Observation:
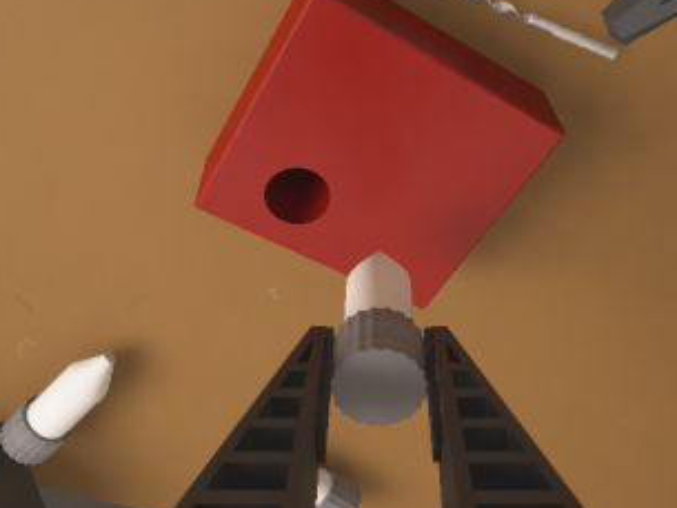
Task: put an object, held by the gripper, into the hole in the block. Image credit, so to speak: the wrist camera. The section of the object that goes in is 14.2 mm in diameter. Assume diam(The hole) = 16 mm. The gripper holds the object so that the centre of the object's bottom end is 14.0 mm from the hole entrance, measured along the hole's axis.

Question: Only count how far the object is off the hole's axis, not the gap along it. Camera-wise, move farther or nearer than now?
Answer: Nearer

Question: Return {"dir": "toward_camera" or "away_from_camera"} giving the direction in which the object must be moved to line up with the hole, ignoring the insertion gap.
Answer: {"dir": "toward_camera"}

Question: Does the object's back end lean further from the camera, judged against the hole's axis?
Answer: no

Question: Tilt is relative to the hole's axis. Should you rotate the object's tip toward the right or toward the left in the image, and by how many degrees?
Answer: Toward the left, 3°

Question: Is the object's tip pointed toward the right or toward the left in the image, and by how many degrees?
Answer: Toward the right, 3°

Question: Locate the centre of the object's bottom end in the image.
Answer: (378, 258)

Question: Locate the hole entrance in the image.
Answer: (297, 196)

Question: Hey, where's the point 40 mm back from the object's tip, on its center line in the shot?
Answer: (378, 360)

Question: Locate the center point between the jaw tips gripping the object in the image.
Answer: (378, 337)

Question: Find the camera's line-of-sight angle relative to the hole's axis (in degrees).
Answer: 31°

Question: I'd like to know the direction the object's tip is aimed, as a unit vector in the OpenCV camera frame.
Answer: [0.00, -0.48, 0.88]

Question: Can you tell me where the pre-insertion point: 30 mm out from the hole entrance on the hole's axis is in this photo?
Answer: (293, 270)

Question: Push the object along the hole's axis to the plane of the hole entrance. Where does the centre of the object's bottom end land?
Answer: (376, 225)

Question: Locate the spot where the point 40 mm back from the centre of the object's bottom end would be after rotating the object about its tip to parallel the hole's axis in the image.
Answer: (389, 379)
